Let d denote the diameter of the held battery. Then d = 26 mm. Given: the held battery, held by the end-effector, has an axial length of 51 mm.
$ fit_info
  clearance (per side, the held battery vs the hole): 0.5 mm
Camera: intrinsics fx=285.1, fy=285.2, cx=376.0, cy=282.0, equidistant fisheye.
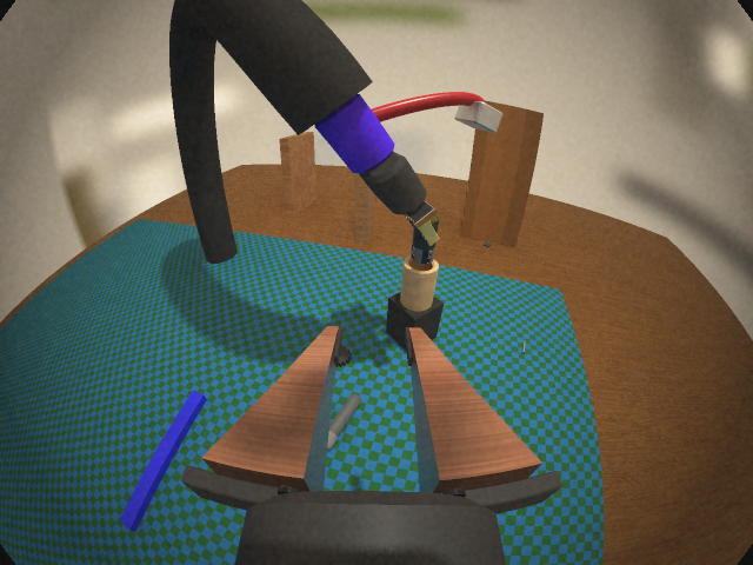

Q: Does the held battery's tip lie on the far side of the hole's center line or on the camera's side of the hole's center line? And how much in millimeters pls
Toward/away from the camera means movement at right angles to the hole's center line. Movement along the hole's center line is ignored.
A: Hard to tell from this view: somewhere between 3.0 mm to the camera's side and 9.0 mm to the far side. A closer look or another angle would help.
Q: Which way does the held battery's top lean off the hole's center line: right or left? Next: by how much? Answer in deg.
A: 0°
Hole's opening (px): (421, 263)
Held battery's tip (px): (422, 258)
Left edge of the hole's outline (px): (409, 261)
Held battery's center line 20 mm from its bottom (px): (424, 242)
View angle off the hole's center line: 58°
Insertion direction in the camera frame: [-0.02, 0.81, 0.59]
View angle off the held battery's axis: 60°
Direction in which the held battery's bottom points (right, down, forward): [-0.02, 0.81, 0.59]
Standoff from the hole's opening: 7.0 mm
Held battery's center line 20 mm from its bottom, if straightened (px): (424, 242)
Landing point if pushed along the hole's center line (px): (421, 263)
